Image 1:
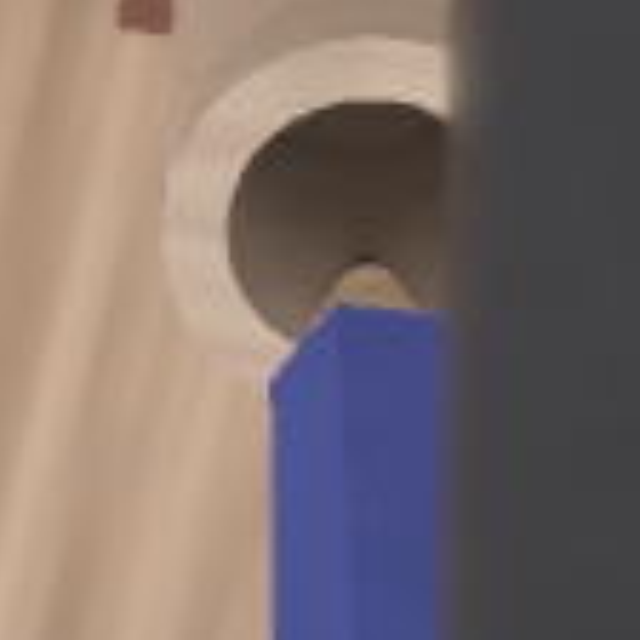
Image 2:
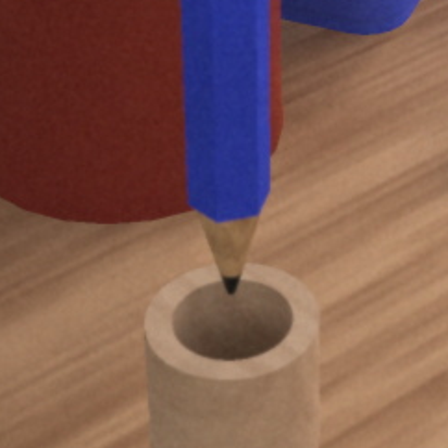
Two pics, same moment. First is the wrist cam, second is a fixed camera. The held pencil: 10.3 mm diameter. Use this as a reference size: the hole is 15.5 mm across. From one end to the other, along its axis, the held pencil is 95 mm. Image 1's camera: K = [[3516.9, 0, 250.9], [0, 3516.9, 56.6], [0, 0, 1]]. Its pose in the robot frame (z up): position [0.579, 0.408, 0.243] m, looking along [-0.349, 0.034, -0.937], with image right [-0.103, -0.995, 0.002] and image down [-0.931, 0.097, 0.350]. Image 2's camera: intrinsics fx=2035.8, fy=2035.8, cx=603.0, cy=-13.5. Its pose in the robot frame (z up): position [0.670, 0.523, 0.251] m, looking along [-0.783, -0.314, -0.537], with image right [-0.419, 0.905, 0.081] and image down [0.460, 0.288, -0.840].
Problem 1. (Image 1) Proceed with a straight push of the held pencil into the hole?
Yes. It's lined up and straight, so push it straight in.
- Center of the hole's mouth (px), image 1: (370,233)
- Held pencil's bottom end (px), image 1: (365,262)
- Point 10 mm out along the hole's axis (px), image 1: (376,311)
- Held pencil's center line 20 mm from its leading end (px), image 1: (378,434)
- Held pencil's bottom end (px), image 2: (231,292)
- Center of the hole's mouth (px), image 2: (232,319)
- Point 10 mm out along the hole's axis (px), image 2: (231,259)
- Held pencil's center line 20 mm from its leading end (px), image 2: (228,168)
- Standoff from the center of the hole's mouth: 0.005 m
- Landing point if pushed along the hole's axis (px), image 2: (232,322)
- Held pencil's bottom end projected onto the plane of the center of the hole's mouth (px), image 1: (362,222)
